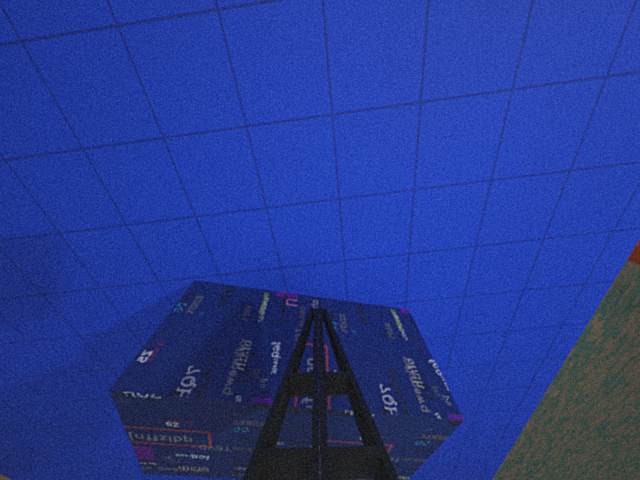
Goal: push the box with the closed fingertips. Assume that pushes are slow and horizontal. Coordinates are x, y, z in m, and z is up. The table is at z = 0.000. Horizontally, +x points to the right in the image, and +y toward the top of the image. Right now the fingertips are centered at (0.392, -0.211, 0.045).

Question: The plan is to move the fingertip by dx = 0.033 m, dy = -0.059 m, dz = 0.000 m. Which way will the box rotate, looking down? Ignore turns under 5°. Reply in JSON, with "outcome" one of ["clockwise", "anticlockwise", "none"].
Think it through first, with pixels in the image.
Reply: The push goes from (318, 312) to (381, 394).
In the image, it goes mostly down.
The center of mass is at (294, 380). Projected to the push's height, it's at (292, 405).
The push's line passes right of the center of mass.
Pushing down, right of the center of mass, turns it clockwise.
Answer: {"outcome": "clockwise"}
